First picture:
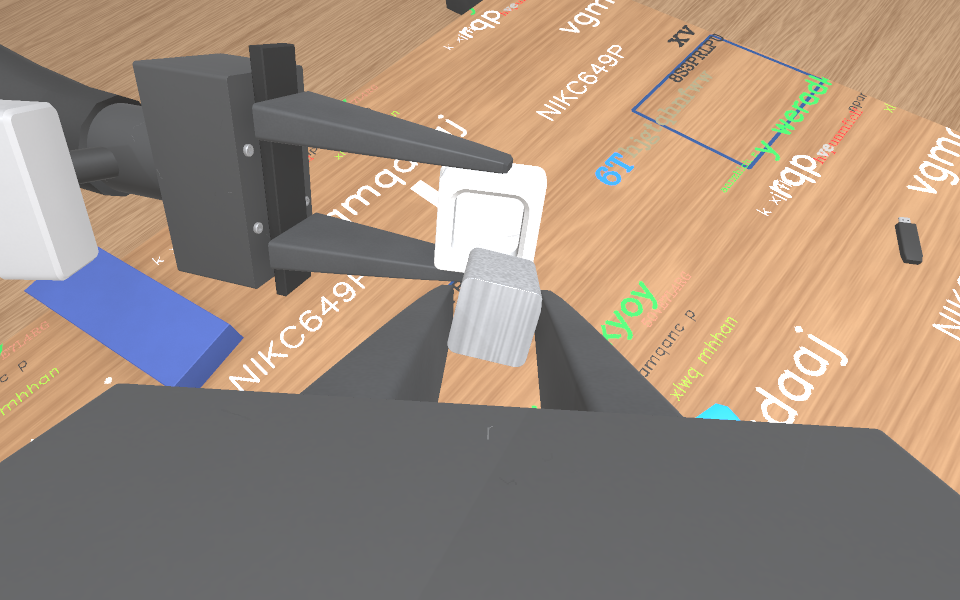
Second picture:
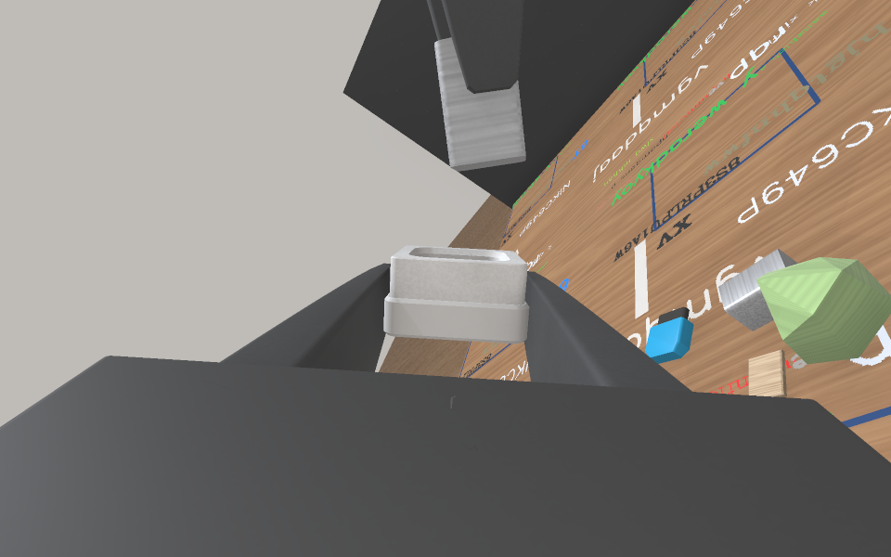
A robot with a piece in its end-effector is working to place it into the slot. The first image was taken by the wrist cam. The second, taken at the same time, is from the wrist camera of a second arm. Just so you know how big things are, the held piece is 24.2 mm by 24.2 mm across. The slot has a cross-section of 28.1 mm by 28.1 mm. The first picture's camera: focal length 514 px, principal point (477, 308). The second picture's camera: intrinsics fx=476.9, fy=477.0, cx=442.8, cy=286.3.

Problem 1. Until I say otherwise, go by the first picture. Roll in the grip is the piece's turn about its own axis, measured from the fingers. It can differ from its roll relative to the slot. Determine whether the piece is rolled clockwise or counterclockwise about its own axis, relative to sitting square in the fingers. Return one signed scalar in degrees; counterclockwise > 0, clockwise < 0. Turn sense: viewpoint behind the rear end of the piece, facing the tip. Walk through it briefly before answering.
Across its tip, its midline runs from (463, 277) to (528, 293)
Square in the fingers, that would run from (462, 283) to (529, 287)
So it's rolled about 11° clockwise
So: -11
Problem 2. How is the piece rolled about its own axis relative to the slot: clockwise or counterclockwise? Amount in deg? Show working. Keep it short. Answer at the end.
Across its tip, its midline runs from (463, 277) to (528, 293)
Matched to the slot, that would run from (462, 281) to (529, 289)
So it's rolled about 7° clockwise
So: Clockwise, 7°
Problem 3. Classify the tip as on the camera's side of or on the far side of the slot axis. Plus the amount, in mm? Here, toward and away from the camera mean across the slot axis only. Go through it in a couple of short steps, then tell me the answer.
The first picture: tip at (496, 285), slot at (486, 230)
The second picture: tip at (489, 164), slot at (459, 253)
Let g be the gap along the axis, d the offset away from the first picture's camera, and s the offset to the right in the first picture
s ≈ 6.3 mm
In the first picture it looks 18.9 mm out along the axis: 0.38 g + 0.93 d - 0.04 s = 18.9
In the second picture it looks 30.5 mm out along the axis: 0.99 g + 0.1 s = 30.5
Solving: g = 30.2 mm, d = 8.3 mm
So: Far side, 8.3 mm
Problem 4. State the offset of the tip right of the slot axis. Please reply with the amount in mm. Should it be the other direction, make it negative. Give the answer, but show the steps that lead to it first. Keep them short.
Tip at (496, 285), slot at (486, 230)
Gap along the axis ≈ 30.0 mm
Pushed straight in, it lands at (499, 251)
Its miss has a component of 15.5 px right
Scale that way ≈ 2.45 px/mm
Offset = 15.5 / 2.45 = 6.3 mm
So: 6.3
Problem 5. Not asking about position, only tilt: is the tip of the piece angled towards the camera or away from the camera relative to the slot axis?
Away
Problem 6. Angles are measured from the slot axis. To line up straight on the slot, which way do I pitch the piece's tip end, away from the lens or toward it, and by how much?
Toward the lens, 11°
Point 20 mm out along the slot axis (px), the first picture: (483, 250)
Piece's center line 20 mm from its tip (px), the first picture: (495, 303)
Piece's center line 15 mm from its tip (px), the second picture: (484, 118)
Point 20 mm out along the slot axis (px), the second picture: (462, 192)
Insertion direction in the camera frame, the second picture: [-0.05, 0.98, 0.17]
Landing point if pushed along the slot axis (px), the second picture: (483, 252)
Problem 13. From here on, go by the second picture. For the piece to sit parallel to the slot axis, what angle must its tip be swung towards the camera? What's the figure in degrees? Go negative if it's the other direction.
0
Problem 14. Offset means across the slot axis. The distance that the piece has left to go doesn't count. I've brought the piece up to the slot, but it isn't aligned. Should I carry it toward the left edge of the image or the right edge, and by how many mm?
The left edge, 8.2 mm
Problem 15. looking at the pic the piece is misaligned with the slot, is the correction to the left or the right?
to the left
